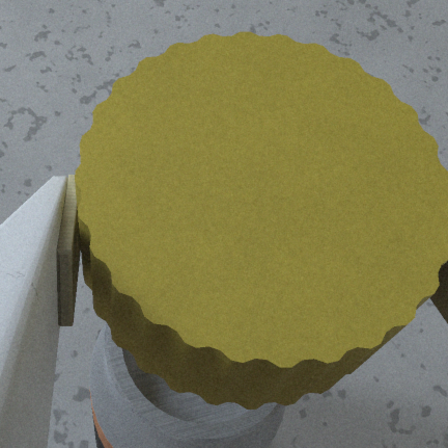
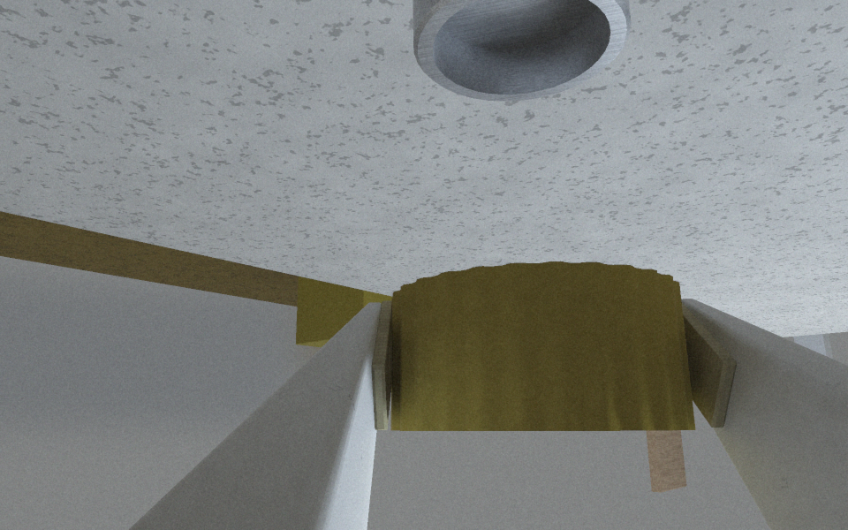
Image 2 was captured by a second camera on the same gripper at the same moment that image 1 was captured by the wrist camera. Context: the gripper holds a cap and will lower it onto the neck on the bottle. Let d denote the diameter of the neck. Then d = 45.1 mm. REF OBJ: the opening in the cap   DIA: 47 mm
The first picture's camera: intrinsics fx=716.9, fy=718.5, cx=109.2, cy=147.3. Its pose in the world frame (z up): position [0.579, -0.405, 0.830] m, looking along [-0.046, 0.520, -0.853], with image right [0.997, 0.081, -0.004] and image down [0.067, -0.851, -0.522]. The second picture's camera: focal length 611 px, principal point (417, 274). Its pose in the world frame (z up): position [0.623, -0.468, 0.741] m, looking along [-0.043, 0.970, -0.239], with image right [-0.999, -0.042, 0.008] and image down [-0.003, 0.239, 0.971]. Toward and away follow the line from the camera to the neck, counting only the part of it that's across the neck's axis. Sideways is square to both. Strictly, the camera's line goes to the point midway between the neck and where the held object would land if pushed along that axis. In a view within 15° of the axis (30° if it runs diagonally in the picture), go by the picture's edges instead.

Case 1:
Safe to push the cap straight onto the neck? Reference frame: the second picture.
Yes. It's lined up and straight, so guide it straight on.
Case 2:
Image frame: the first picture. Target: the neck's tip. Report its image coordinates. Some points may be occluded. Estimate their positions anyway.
(200, 340)
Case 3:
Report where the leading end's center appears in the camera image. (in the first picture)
(236, 246)
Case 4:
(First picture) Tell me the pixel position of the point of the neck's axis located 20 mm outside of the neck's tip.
(210, 312)
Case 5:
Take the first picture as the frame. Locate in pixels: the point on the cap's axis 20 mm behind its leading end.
(256, 191)
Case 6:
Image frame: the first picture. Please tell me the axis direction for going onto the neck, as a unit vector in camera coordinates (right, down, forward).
[0.00, 0.52, 0.85]
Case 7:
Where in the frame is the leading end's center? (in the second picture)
(530, 297)
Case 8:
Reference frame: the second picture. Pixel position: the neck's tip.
(519, 48)
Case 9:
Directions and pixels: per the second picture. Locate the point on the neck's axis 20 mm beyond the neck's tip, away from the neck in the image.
(524, 135)
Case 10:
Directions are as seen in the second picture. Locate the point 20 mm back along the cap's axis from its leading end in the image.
(535, 404)
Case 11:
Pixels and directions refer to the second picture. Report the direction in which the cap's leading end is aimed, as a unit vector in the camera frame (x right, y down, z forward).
[0.00, -0.97, 0.24]
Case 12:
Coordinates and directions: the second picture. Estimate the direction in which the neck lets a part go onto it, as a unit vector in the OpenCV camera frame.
[-0.01, -0.97, 0.24]
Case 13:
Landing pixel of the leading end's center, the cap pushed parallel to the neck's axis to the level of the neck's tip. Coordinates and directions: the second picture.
(517, 49)
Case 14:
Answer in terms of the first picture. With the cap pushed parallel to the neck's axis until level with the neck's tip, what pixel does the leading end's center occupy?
(202, 339)
